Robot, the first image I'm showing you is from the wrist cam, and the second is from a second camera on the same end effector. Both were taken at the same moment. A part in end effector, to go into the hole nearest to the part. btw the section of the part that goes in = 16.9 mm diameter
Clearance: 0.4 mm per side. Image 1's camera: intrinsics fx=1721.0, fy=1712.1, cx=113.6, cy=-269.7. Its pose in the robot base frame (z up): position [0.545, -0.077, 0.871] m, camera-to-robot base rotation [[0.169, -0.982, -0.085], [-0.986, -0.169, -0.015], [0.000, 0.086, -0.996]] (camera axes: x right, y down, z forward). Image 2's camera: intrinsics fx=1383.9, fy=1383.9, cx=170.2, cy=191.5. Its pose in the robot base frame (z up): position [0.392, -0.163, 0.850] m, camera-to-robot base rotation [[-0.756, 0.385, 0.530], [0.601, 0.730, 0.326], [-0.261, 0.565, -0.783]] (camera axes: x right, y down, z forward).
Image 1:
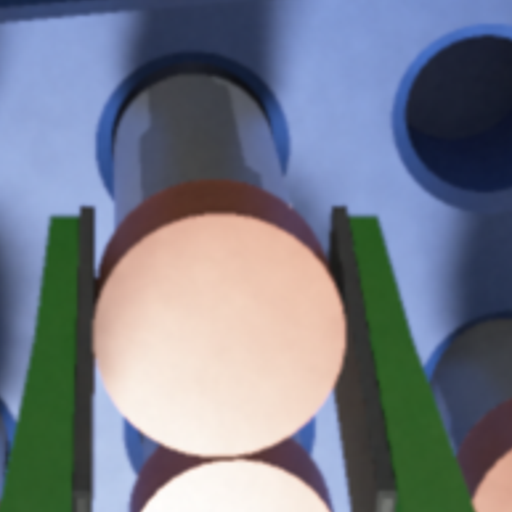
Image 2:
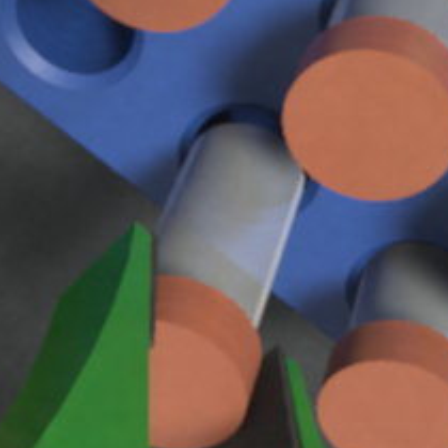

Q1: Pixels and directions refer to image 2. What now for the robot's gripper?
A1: It's lined up and straight, so slide it straight in.
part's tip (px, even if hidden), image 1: [193, 148]
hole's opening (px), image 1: [192, 146]
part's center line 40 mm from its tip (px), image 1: [215, 306]
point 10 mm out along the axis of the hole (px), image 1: [197, 178]
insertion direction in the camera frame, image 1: [0.00, -0.09, 1.00]
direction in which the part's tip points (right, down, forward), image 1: [0.00, -0.09, 1.00]
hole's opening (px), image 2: [248, 165]
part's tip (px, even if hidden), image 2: [246, 170]
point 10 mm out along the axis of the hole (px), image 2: [233, 205]
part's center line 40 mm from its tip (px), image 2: [173, 354]
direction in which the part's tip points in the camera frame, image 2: [0.26, -0.56, 0.78]
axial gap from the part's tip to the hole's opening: 1.1 mm
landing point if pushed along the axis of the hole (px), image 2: [248, 165]
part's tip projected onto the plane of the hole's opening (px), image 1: [192, 145]
